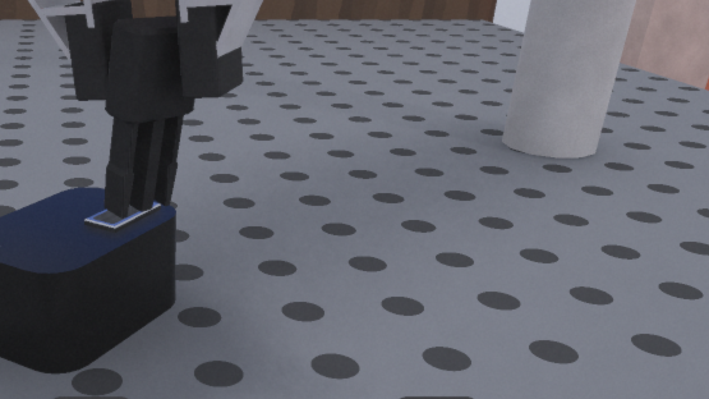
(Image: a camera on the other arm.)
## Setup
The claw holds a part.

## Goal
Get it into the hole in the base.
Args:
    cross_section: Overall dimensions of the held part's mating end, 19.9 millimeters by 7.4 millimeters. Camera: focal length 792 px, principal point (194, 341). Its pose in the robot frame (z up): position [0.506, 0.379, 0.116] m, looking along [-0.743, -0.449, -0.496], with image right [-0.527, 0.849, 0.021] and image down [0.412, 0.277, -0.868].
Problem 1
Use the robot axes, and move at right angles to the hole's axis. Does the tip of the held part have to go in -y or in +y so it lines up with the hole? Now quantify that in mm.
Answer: -y, 16 mm

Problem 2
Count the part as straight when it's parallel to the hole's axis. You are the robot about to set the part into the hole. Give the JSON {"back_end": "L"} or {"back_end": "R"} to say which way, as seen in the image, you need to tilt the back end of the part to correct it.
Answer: {"back_end": "L"}

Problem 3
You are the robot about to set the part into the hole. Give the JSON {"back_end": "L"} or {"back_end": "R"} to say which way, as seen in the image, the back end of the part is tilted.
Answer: {"back_end": "R"}

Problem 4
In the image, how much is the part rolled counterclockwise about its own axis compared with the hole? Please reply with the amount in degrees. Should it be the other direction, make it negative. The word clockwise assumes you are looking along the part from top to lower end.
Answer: -11.9

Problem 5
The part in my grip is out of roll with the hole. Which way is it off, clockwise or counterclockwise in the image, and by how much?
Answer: Clockwise, by 11.9°.

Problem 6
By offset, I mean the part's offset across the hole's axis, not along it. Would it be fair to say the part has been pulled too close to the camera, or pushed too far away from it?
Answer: pulled

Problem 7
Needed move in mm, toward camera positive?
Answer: -21 mm

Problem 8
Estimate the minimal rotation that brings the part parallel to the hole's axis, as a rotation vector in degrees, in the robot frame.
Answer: [9, 0, 0]

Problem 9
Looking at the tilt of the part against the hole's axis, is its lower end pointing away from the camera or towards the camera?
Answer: Away

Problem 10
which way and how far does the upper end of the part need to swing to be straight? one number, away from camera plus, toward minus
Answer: +5.2°

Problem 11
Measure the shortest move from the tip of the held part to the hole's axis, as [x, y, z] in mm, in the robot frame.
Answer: [-14.8, -15.7, 0.0]

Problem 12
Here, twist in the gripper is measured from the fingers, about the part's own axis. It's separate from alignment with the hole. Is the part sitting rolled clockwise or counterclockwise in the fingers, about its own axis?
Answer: Clockwise

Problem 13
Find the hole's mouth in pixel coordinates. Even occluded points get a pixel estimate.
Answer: (123, 211)

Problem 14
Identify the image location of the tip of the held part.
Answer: (137, 206)

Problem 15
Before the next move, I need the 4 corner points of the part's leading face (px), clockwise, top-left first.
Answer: (103, 207), (152, 194), (170, 205), (121, 218)

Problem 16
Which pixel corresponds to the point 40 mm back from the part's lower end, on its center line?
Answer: (157, 55)

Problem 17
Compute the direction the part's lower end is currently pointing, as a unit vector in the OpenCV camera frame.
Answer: [-0.16, 0.82, 0.56]

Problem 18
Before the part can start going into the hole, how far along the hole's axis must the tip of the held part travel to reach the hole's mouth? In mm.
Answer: 9 mm
